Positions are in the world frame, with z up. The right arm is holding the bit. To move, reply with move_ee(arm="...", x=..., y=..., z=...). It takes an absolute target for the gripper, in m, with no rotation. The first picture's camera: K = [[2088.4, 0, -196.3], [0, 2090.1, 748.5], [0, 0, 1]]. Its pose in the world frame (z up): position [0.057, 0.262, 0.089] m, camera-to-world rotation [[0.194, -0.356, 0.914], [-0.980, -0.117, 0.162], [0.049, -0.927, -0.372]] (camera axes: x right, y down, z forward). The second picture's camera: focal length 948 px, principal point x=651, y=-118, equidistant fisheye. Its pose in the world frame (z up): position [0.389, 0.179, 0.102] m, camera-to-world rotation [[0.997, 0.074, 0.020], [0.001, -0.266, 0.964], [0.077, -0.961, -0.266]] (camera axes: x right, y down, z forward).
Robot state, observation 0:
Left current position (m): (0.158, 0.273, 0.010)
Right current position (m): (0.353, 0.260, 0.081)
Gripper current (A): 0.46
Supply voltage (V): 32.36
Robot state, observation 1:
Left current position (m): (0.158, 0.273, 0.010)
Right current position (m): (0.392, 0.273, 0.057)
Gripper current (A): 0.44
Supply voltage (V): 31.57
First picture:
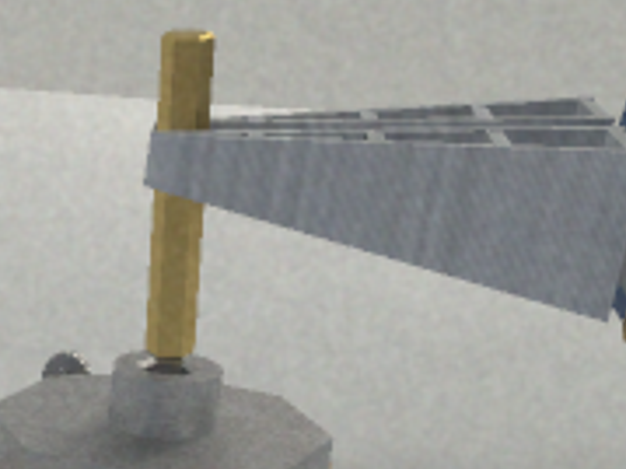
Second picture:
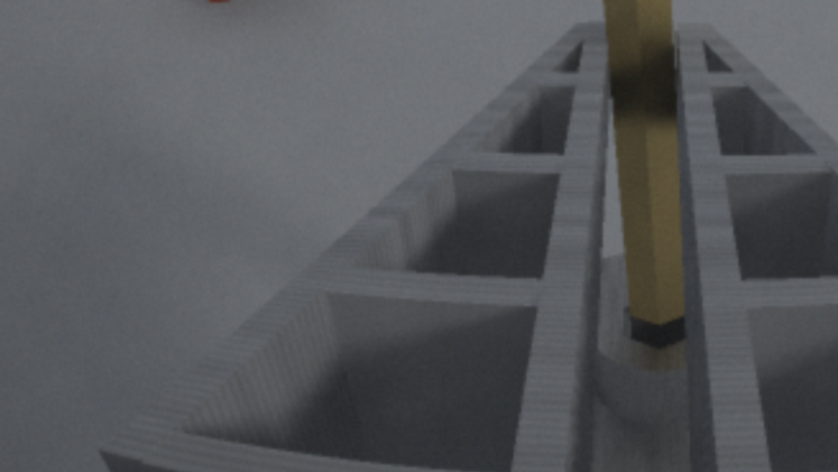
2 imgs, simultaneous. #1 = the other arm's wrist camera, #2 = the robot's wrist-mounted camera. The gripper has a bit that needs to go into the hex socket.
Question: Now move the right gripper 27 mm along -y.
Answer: move_ee(arm="right", x=0.392, y=0.246, z=0.057)
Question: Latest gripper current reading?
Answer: 0.44 A
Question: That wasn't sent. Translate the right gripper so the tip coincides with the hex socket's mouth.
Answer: move_ee(arm="right", x=0.392, y=0.273, z=0.055)
